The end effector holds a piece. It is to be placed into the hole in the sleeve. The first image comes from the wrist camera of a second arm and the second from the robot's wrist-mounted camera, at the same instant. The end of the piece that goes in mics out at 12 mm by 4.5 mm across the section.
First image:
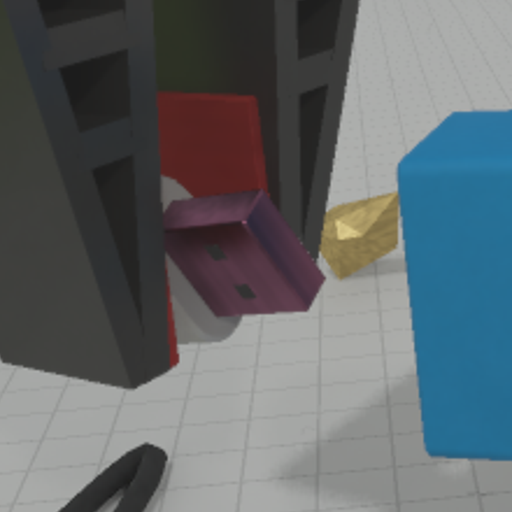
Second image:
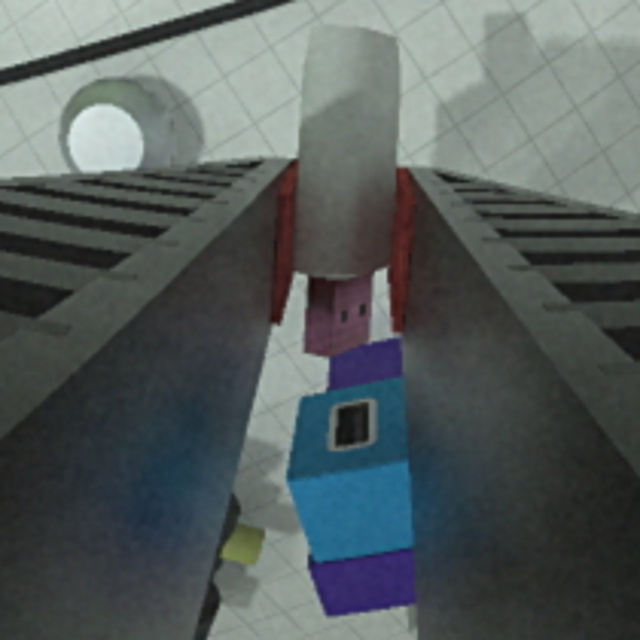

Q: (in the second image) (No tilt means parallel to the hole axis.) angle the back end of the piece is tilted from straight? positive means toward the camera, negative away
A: -8°

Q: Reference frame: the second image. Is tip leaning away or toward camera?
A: toward

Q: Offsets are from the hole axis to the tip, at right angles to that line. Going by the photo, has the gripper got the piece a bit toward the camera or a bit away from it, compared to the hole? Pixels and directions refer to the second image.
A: A bit toward the camera, 2.2 mm.

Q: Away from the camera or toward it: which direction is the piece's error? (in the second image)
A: Toward the camera.

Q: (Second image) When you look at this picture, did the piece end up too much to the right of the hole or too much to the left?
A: right

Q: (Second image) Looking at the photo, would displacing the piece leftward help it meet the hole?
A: Yes

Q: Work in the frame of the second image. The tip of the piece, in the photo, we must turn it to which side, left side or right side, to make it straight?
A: right
